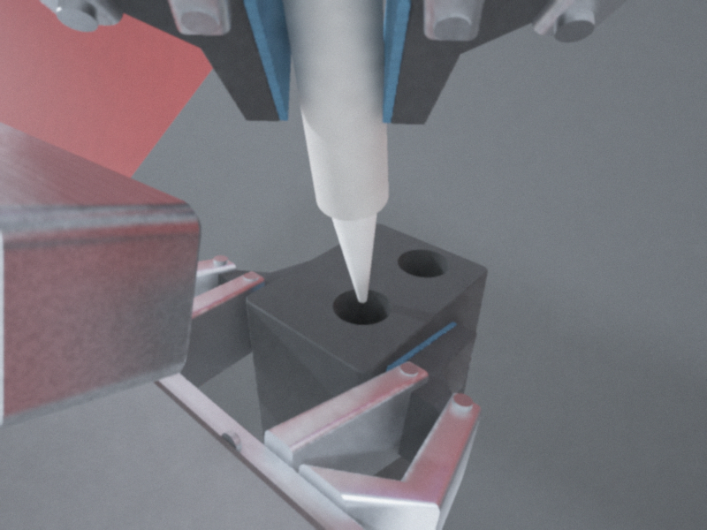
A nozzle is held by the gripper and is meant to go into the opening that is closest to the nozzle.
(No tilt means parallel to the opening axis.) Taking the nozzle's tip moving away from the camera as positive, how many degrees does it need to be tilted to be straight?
-16°

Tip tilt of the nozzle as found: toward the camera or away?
As found, the tip is tilted 16° away from the camera.

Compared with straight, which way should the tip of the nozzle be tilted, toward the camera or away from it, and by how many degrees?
Toward the camera, 16°

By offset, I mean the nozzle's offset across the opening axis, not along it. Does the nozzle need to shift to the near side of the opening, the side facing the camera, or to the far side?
near

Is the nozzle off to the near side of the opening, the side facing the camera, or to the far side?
far

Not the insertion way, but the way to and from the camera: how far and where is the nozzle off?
2.6 mm too far from the camera

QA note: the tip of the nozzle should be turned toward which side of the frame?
Left

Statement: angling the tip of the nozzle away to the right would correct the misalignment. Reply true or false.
false
